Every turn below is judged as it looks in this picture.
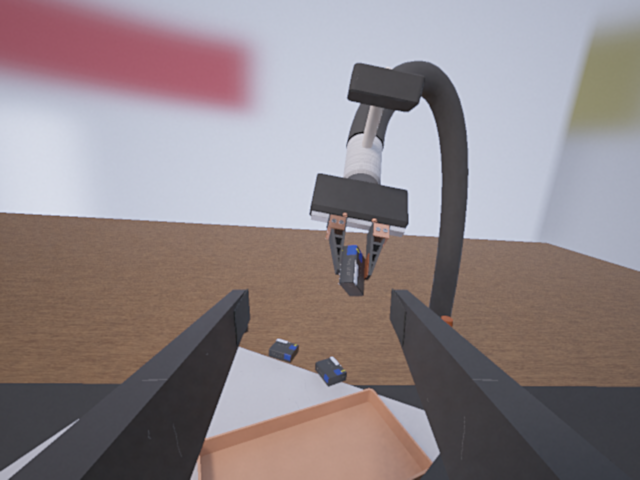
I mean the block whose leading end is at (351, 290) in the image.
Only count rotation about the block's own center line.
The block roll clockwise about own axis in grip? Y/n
No
